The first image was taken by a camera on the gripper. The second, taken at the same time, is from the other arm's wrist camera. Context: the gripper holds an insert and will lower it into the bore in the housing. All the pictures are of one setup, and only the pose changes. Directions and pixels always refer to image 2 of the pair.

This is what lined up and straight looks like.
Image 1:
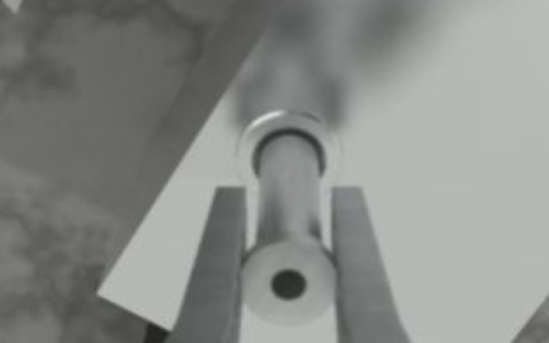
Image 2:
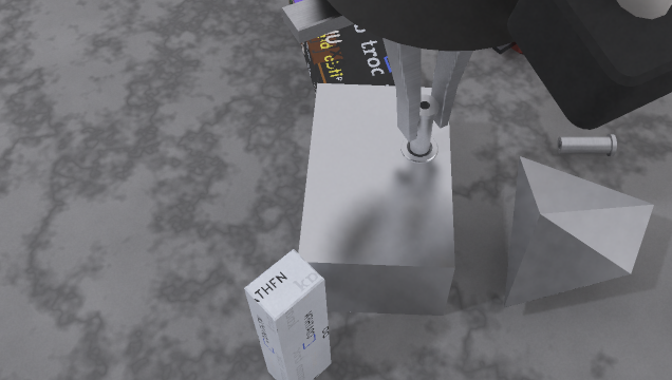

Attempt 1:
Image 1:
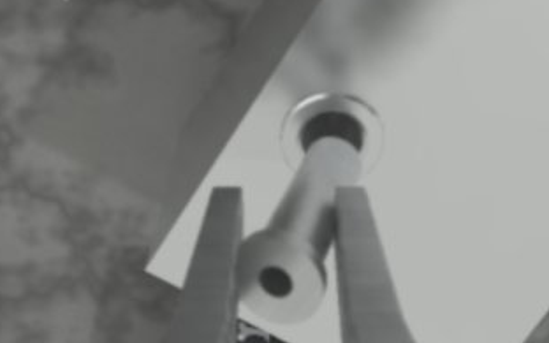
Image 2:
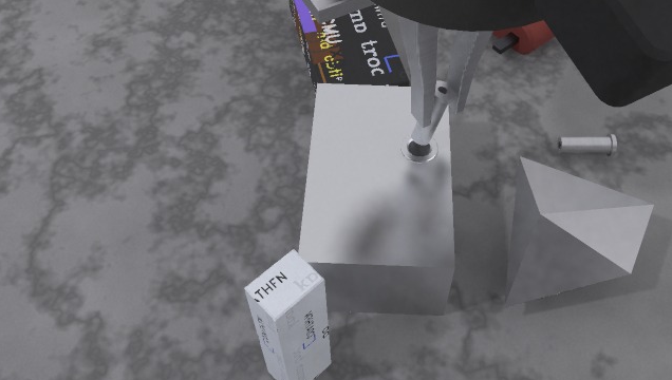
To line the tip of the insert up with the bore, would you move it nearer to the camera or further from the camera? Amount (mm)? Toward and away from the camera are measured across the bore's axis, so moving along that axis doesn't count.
0 mm
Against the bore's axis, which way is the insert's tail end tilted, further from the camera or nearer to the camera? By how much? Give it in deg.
10.5° further
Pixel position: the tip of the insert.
x=420, y=137
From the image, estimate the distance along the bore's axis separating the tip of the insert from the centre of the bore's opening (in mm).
6

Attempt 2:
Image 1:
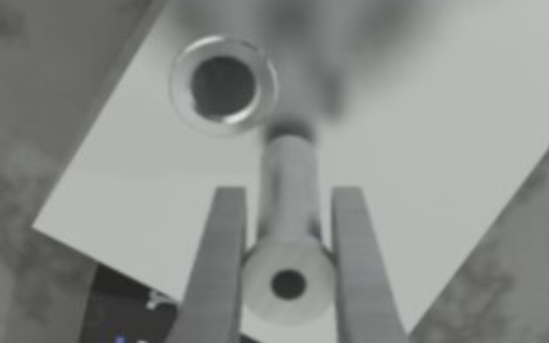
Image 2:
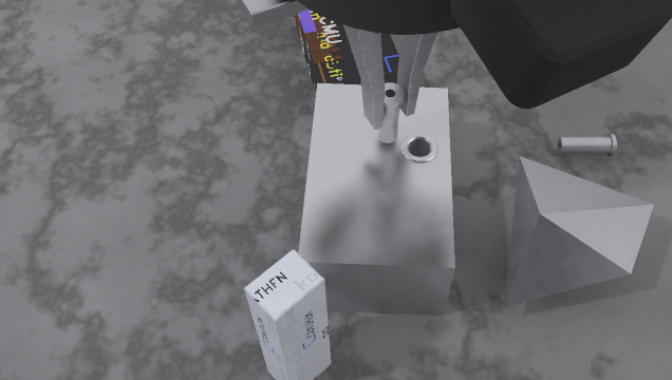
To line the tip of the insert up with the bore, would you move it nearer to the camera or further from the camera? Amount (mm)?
3 mm nearer
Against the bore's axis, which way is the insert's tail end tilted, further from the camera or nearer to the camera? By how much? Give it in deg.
0.0°
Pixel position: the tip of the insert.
x=387, y=135
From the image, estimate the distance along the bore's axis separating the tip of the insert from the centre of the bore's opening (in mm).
2

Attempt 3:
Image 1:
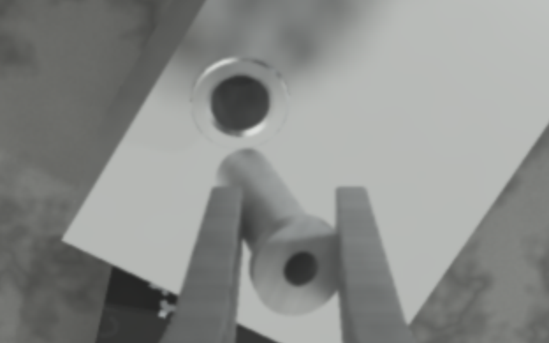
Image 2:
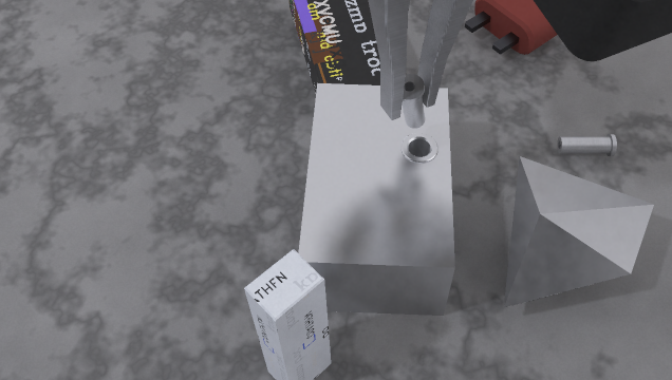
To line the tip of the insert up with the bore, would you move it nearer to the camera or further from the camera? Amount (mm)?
4 mm nearer
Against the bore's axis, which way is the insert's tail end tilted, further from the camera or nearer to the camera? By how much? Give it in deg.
12.9° nearer
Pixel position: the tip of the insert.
x=415, y=119
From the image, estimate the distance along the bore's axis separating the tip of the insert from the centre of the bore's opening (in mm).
14

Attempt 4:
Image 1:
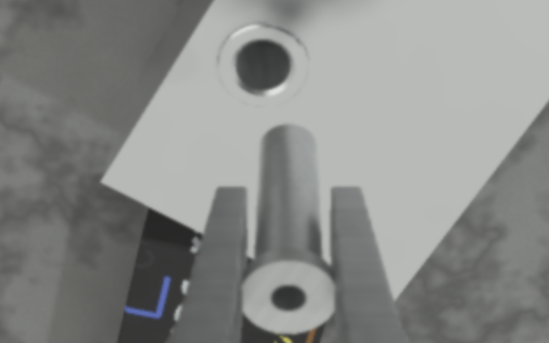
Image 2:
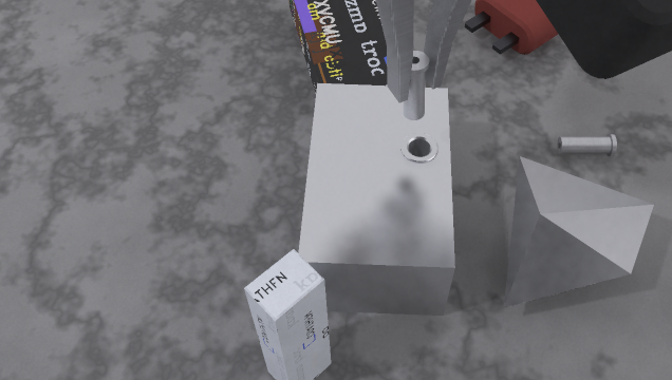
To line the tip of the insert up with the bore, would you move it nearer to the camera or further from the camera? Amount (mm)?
2 mm further
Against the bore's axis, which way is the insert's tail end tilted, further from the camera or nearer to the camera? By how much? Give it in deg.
5.3° further
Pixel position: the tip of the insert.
x=413, y=112
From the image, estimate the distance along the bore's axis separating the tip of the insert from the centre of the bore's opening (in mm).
25

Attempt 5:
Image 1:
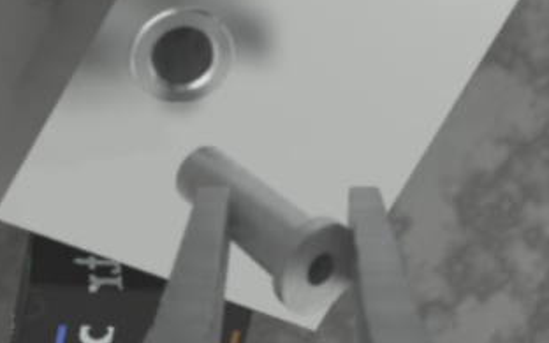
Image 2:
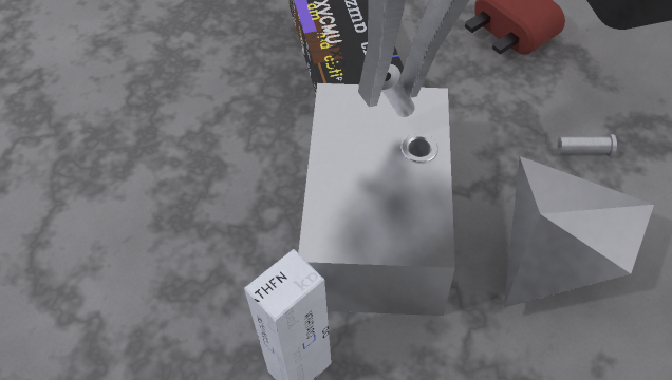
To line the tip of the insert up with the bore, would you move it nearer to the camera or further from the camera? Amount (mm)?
10 mm nearer
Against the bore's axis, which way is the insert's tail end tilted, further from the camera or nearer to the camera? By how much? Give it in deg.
14.3° nearer
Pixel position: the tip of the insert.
x=405, y=108
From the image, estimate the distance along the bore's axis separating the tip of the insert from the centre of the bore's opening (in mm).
13
